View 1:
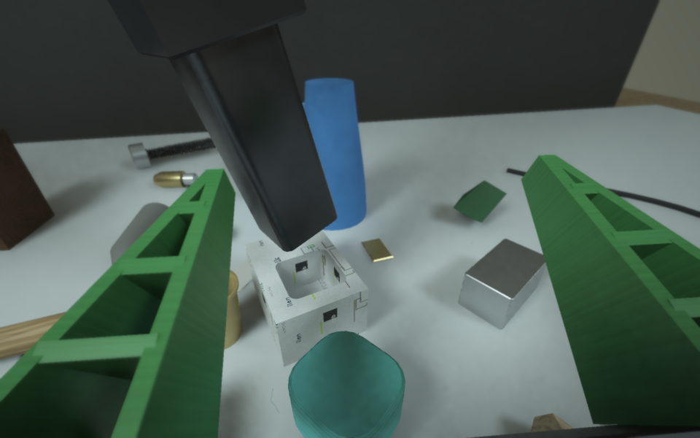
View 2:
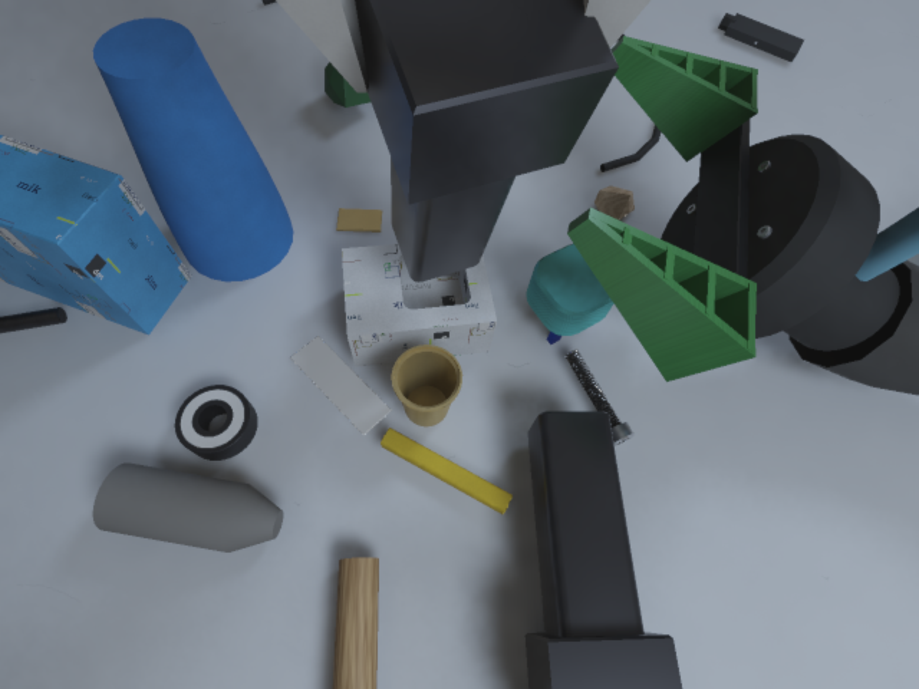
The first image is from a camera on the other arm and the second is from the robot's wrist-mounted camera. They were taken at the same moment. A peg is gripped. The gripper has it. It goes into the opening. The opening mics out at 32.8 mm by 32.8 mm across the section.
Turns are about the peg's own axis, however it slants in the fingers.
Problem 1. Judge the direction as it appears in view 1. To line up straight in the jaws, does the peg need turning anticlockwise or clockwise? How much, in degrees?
clockwise, 20°
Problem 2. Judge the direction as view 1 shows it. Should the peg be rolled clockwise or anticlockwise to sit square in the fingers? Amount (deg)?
clockwise, 20°
